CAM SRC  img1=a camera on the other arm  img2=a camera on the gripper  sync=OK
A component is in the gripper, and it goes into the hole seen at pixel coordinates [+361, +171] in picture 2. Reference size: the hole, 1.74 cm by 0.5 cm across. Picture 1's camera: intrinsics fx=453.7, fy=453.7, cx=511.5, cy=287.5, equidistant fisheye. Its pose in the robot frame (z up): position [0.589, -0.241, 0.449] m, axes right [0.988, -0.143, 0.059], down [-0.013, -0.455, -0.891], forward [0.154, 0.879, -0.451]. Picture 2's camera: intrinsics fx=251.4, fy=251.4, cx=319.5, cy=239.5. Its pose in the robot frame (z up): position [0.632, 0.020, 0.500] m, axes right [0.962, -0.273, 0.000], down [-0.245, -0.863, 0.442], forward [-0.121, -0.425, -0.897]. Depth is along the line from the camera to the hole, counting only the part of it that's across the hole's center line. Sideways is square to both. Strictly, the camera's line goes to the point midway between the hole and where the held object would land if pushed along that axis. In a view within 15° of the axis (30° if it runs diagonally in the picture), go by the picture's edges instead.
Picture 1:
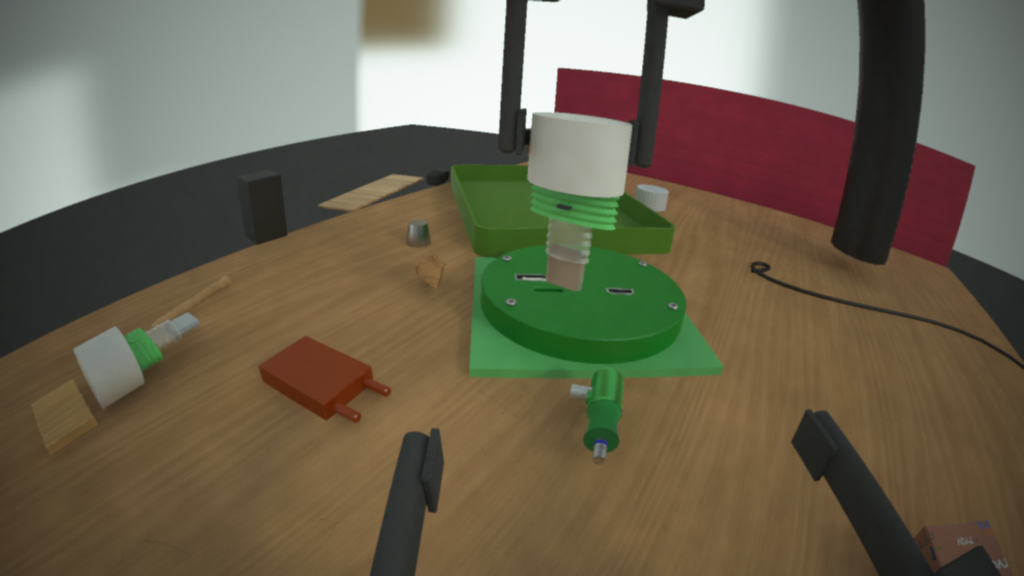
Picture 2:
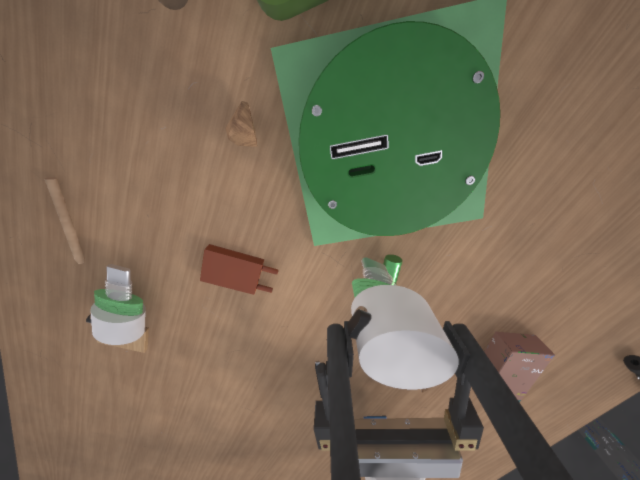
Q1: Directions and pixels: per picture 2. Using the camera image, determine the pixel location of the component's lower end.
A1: (373, 263)
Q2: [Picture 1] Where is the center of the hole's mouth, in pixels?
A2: (548, 289)
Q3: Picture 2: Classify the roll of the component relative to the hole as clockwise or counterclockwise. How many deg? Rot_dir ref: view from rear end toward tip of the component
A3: 36° clockwise
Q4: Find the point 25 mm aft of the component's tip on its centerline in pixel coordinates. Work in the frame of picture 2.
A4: (382, 287)
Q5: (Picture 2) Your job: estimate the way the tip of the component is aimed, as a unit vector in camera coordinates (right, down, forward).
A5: [0.00, -0.44, 0.90]
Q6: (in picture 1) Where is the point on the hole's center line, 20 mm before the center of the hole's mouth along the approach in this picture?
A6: (552, 256)
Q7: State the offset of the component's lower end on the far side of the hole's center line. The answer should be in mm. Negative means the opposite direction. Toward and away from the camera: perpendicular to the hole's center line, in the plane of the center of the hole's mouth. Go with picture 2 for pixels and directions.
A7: 49.7
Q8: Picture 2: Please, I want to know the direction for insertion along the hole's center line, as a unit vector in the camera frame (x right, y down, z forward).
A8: [0.00, -0.44, 0.90]
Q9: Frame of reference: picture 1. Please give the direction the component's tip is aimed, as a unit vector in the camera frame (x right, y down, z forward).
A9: [-0.06, 0.89, 0.45]
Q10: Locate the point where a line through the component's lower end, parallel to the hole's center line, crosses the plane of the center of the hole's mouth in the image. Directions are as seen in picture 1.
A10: (556, 340)
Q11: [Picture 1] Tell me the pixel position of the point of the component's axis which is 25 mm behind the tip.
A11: (569, 230)
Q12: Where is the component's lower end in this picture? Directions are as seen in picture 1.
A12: (563, 284)
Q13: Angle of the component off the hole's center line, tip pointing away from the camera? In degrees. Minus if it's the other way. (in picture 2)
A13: 0
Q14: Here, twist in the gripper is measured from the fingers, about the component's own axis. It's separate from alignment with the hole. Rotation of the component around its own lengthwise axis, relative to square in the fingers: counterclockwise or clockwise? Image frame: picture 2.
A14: clockwise
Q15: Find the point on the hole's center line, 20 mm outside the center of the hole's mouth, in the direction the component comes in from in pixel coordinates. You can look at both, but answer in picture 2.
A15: (366, 177)
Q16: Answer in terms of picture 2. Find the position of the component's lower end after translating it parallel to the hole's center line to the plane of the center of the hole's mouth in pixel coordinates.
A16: (365, 243)
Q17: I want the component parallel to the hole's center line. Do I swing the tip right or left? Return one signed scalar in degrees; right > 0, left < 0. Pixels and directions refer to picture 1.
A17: 0
